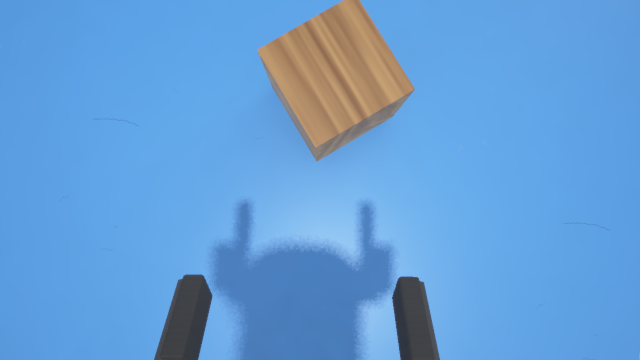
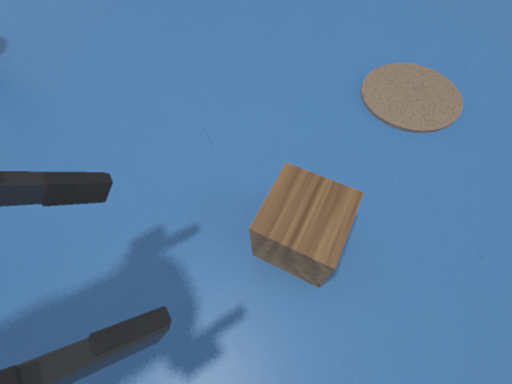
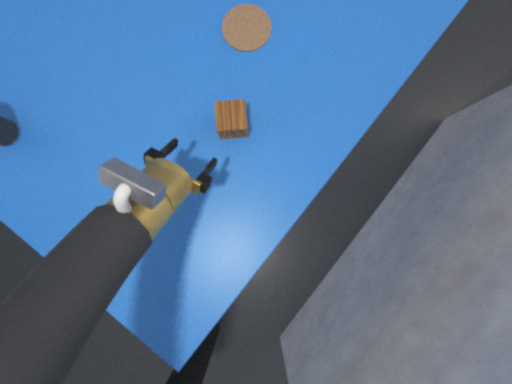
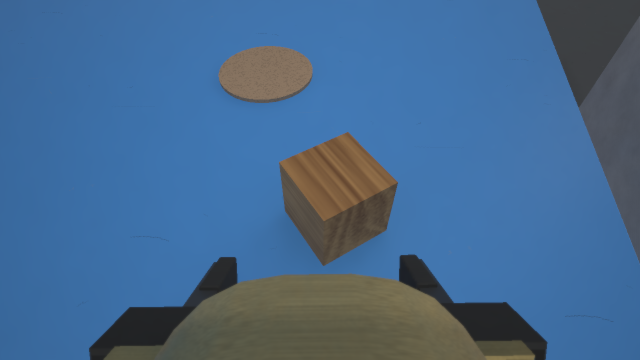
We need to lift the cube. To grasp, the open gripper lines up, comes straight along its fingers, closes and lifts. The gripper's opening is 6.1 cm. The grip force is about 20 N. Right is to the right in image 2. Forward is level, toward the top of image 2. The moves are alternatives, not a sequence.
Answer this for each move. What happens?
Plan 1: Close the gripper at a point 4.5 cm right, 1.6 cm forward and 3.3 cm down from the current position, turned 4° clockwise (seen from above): The fingers miss it, and close on air.
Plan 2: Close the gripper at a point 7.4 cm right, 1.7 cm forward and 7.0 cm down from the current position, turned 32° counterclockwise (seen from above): It's held firmly, and lifts cleanly.
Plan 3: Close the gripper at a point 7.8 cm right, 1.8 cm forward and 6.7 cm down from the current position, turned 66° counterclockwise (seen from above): It slips out as the fingers close.
